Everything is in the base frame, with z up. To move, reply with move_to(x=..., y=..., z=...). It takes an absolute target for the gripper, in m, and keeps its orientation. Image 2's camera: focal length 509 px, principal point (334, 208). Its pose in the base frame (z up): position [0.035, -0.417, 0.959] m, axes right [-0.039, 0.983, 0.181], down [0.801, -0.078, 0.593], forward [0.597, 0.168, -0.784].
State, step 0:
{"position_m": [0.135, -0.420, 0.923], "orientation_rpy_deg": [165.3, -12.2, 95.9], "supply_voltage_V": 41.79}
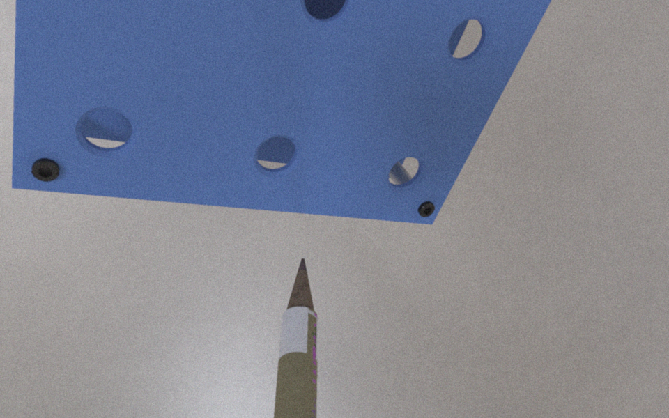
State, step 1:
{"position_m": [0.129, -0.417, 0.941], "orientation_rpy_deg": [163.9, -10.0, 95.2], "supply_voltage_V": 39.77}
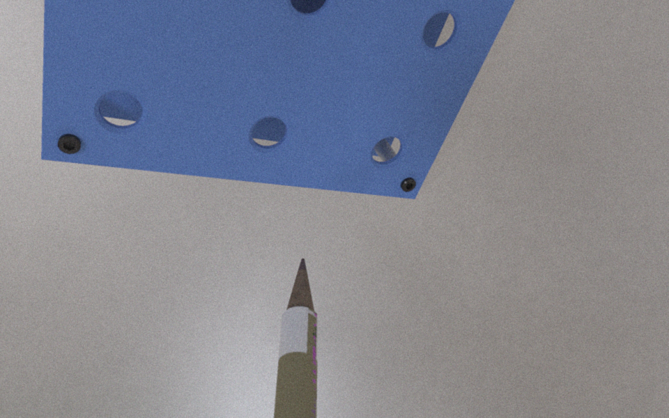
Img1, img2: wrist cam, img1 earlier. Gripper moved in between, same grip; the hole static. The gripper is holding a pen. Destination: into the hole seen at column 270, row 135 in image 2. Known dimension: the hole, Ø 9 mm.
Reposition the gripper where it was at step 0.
move_to(x=0.135, y=-0.420, z=0.923)
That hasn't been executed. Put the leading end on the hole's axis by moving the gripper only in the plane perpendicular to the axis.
move_to(x=0.104, y=-0.420, z=0.942)
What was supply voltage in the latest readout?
39.77 V
